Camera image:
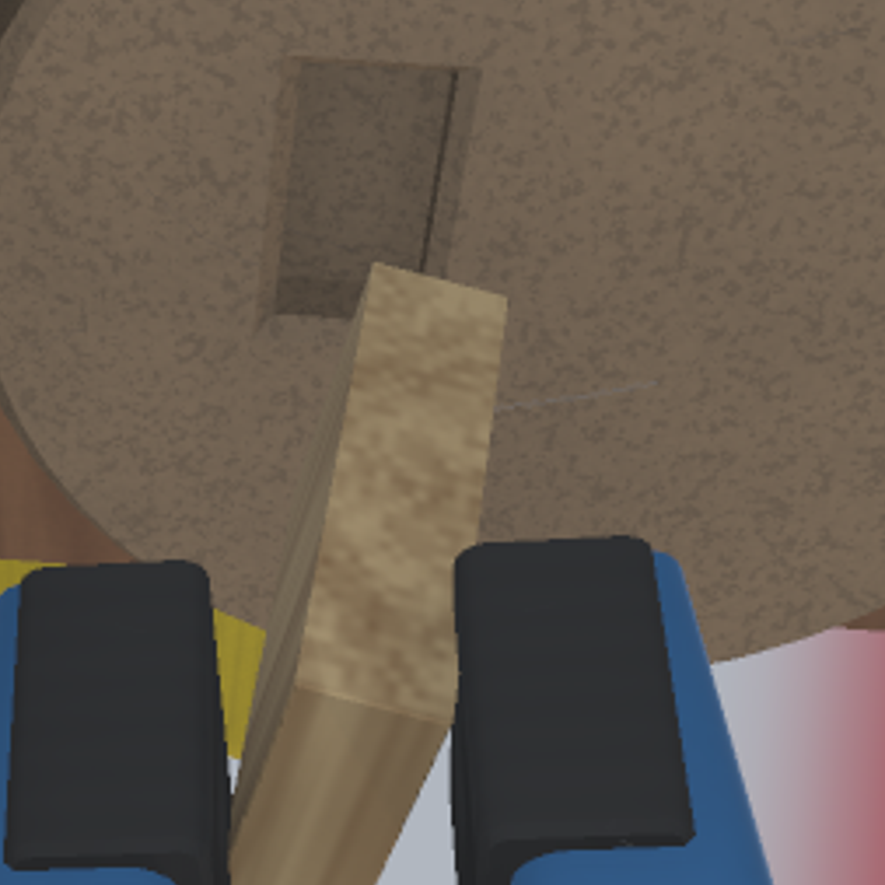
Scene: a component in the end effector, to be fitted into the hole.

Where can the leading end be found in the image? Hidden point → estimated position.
(396, 395)

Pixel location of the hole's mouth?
(360, 211)

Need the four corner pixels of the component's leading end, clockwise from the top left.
(374, 260), (508, 295), (416, 517), (295, 485)

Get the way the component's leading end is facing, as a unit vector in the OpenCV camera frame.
[0.21, -0.75, 0.62]

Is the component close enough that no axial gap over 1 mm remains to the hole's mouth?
No

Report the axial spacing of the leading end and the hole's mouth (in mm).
16.5 mm

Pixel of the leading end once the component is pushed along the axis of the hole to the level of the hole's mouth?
(400, 212)

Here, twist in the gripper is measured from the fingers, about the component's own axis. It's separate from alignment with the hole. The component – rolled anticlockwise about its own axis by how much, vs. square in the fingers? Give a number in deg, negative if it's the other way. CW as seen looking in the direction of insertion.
-16.4

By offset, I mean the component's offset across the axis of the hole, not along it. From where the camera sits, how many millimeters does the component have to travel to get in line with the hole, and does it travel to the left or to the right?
2.4 mm, to the left

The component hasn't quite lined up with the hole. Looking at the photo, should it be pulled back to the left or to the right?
It should be pulled back to the left.

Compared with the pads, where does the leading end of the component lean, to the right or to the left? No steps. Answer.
Right

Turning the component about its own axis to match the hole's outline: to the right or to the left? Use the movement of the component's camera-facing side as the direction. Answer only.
Left

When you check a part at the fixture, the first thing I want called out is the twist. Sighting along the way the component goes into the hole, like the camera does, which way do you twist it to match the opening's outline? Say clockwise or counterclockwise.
counterclockwise

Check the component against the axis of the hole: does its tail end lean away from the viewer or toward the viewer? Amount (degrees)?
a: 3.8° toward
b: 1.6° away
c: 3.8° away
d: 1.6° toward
d
